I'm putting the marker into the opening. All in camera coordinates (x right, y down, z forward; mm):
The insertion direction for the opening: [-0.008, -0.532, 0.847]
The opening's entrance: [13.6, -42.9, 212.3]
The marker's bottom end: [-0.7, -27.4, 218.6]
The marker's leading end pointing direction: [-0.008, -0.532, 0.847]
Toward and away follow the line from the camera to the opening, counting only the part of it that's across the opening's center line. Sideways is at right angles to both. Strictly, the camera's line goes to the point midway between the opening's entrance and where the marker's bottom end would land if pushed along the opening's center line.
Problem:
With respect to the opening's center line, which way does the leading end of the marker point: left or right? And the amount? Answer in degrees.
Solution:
0 degrees

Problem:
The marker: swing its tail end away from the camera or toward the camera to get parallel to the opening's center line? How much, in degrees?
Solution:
0 degrees

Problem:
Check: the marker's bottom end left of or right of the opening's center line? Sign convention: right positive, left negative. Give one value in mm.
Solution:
-15.8

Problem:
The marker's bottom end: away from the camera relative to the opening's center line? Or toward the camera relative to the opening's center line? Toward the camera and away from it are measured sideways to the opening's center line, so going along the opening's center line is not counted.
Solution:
away
